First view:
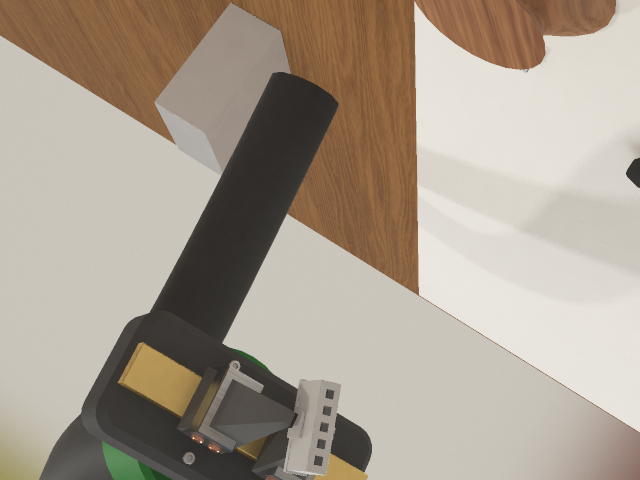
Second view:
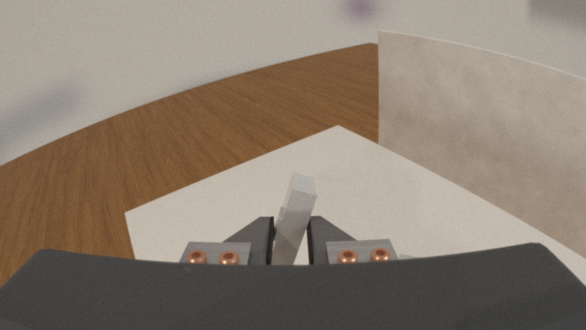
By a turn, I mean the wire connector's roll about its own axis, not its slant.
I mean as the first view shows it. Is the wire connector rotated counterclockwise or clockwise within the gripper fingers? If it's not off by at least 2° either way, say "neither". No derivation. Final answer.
Counterclockwise
